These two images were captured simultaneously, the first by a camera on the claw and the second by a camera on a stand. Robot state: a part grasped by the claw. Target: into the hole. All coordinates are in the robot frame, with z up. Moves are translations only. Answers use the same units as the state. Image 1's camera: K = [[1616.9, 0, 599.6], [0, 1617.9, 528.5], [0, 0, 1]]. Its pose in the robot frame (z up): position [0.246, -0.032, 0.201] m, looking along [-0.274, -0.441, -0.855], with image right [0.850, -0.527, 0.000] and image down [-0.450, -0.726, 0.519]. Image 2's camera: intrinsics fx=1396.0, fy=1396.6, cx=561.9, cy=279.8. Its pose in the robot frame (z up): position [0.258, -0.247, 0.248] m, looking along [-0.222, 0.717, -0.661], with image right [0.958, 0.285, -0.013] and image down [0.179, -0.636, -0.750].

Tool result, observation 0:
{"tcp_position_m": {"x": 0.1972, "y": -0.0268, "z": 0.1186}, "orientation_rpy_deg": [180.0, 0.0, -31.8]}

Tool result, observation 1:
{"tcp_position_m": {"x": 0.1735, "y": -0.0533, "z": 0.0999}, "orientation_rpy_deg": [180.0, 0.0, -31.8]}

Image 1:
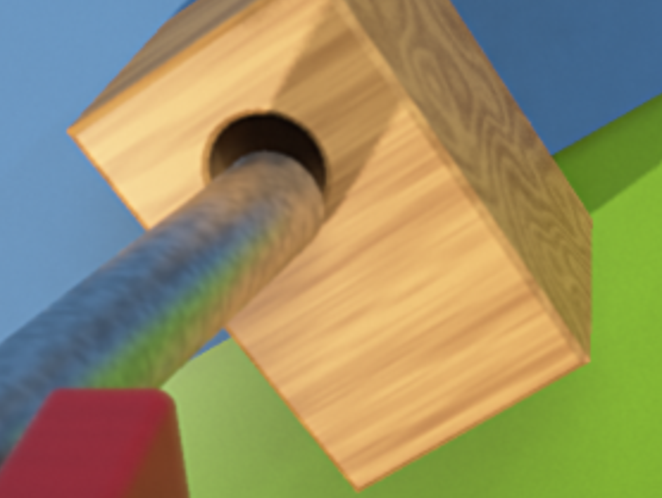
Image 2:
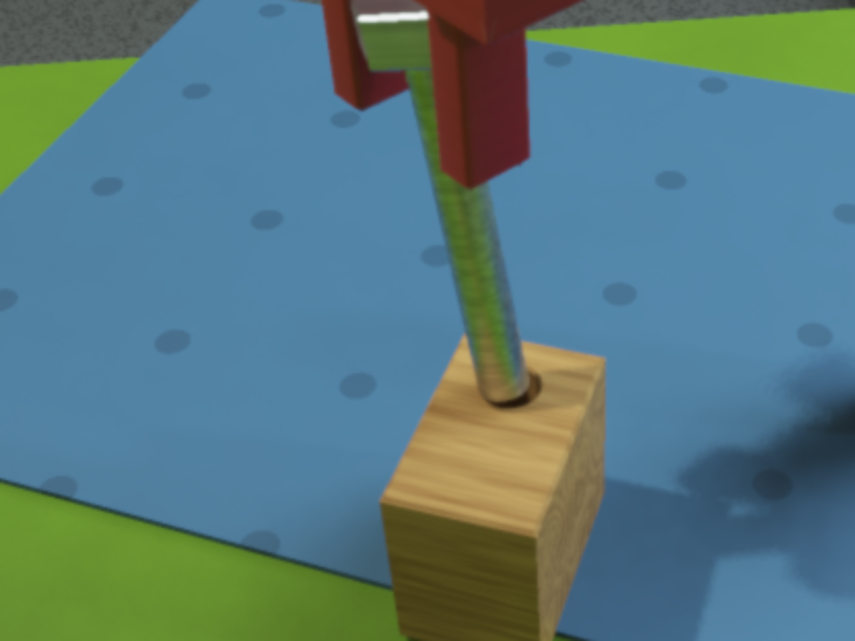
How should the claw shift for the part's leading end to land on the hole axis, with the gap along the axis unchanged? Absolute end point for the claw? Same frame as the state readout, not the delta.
{"x": 0.1740, "y": -0.0508, "z": 0.0999}
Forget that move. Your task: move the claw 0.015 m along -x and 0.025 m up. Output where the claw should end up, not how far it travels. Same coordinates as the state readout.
{"x": 0.1585, "y": -0.0533, "z": 0.1249}
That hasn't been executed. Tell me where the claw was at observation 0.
{"x": 0.1972, "y": -0.0268, "z": 0.1186}
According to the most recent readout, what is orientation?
[180.0, 0.0, -31.8]
